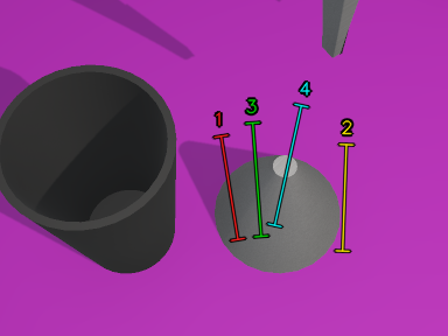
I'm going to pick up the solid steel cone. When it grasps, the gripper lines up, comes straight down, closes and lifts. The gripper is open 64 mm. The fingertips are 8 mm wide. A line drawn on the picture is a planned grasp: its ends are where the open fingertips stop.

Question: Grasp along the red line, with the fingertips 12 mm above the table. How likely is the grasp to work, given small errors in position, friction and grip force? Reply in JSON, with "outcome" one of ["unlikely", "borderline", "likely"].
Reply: {"outcome": "unlikely"}
